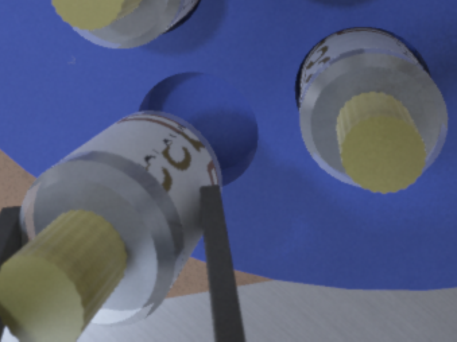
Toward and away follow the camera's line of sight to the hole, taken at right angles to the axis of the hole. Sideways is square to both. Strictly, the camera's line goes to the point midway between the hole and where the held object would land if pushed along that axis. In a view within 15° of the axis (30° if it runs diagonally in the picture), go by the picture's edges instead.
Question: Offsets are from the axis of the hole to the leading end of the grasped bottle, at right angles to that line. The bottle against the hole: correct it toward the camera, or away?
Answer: toward the camera
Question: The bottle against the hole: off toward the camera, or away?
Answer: away
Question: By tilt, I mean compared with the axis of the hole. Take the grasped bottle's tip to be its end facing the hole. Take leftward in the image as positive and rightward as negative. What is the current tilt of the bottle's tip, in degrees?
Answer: -7°
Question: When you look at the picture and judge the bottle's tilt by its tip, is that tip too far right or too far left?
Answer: The tip is too far right.
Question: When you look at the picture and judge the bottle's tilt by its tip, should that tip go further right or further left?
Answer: The tip should go further left.
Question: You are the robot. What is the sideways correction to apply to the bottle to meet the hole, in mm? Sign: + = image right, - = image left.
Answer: +2.5 mm
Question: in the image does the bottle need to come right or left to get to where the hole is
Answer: right
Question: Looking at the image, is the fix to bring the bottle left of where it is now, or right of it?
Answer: The fix is to bring it right.
